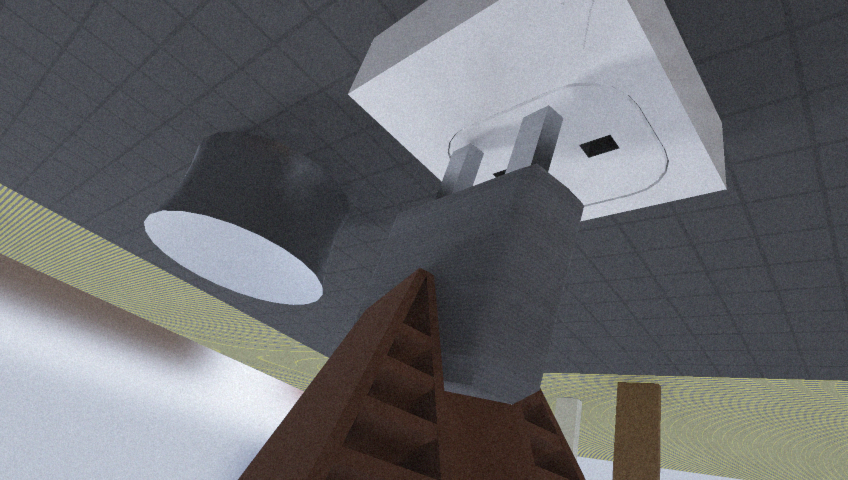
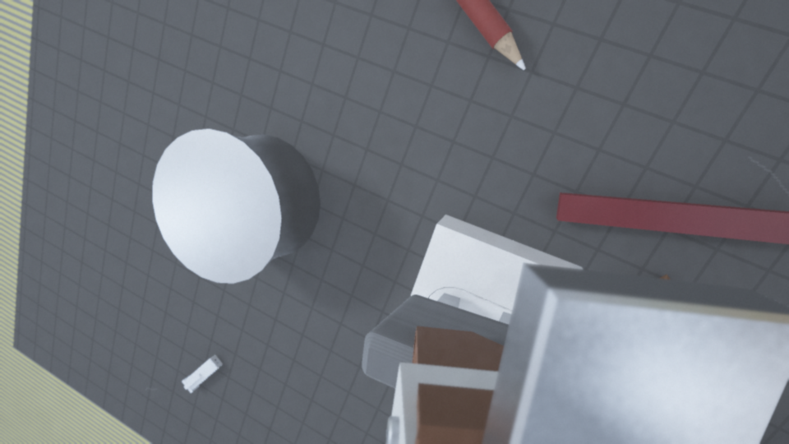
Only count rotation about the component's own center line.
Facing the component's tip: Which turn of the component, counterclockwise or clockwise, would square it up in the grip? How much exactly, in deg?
0°
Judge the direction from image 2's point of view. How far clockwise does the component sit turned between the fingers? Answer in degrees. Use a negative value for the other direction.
0
